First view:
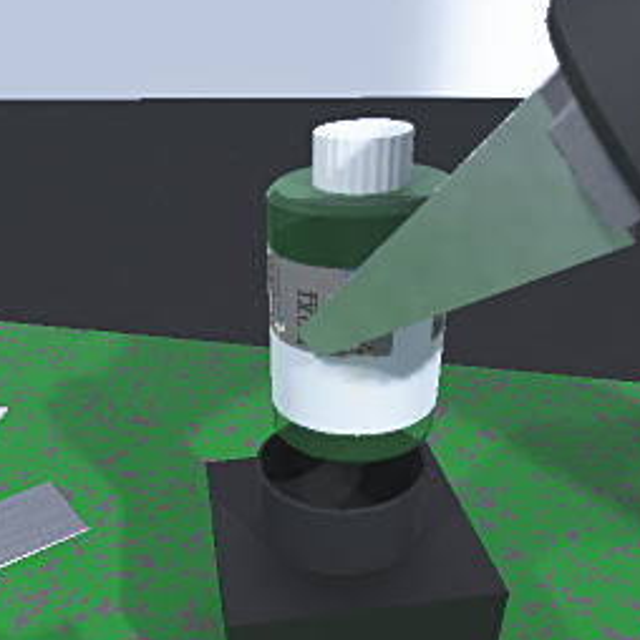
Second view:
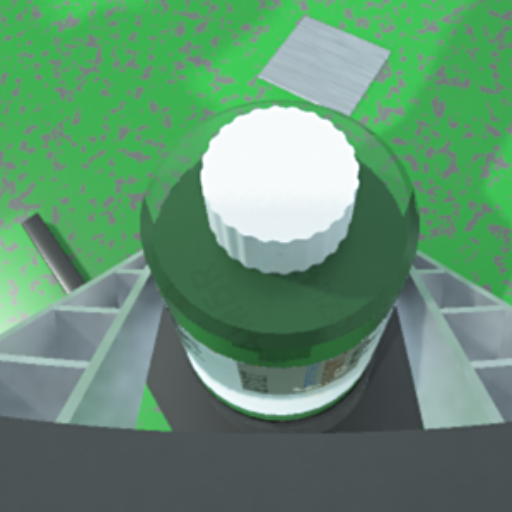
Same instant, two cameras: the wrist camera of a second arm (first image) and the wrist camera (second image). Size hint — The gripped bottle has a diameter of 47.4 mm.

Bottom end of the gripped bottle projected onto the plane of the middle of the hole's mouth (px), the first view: (350, 460)
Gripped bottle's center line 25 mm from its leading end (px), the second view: (279, 298)
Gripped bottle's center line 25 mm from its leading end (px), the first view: (354, 347)
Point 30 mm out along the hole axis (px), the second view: (276, 299)

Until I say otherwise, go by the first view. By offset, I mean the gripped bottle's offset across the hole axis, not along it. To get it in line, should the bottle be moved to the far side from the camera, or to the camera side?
To the far side from the camera, 0.9 mm.
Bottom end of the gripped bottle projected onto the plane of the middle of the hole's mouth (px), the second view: (282, 345)
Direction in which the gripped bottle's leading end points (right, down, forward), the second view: [0.00, 0.59, 0.80]

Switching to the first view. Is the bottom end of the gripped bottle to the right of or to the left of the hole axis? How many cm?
0.31 cm right
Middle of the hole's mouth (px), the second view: (281, 334)
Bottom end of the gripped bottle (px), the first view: (351, 423)

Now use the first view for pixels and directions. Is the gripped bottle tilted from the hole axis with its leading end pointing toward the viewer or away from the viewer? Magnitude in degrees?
3° toward

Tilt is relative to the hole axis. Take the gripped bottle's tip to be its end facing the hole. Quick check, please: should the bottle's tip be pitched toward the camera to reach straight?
No
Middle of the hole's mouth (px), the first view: (340, 458)

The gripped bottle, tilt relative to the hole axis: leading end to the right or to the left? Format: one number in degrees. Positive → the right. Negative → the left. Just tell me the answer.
0

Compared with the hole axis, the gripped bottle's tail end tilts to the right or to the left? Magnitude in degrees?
0°
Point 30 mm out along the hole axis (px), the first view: (342, 374)
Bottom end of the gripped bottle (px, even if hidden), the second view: (279, 331)

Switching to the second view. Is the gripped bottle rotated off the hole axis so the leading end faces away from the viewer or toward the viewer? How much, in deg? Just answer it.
0°
